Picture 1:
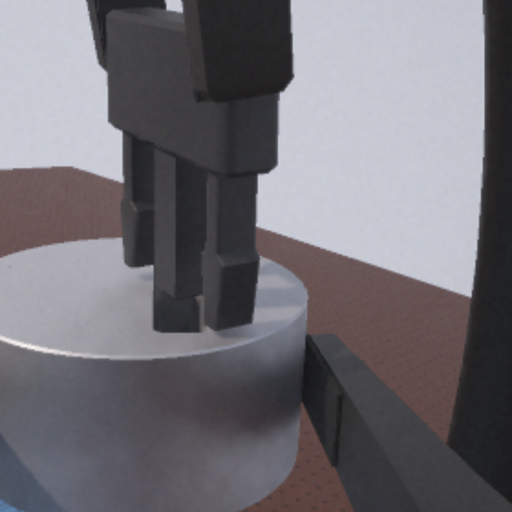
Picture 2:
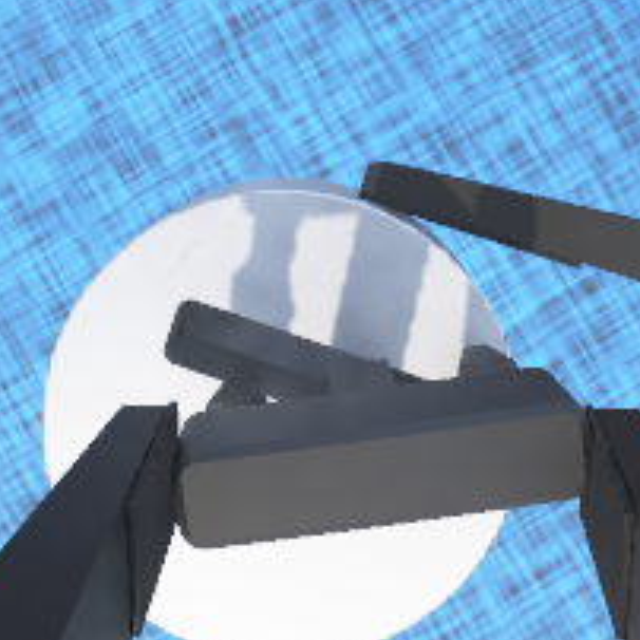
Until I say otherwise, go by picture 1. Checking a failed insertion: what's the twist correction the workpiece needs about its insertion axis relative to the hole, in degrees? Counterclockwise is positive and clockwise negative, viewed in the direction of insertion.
-26.4°
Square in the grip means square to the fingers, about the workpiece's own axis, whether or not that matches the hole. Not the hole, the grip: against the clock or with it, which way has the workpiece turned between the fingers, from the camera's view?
against
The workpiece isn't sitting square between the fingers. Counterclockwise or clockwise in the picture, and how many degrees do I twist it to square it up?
Clockwise, 7.5°
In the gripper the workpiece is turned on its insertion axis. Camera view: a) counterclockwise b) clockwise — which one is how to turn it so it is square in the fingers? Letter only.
b
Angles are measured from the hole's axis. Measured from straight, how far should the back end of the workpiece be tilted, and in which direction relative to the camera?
2.5°, away from the camera
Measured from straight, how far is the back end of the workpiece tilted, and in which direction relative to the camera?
2.5°, toward the camera
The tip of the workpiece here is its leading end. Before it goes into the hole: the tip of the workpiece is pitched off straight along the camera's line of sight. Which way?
Away from the lens
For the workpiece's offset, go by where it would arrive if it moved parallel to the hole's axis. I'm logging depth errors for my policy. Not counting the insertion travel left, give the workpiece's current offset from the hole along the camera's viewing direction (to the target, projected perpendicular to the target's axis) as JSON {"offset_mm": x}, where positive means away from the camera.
{"offset_mm": -5}
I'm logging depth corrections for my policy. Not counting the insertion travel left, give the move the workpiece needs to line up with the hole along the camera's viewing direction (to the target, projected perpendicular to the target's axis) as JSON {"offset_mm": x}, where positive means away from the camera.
{"offset_mm": 5}
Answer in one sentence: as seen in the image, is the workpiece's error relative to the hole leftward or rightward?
Its error is rightward.
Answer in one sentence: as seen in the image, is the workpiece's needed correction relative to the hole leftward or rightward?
Its needed correction is leftward.
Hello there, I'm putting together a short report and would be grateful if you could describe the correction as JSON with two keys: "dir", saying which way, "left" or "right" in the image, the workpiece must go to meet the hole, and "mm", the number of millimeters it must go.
{"dir": "left", "mm": 1}
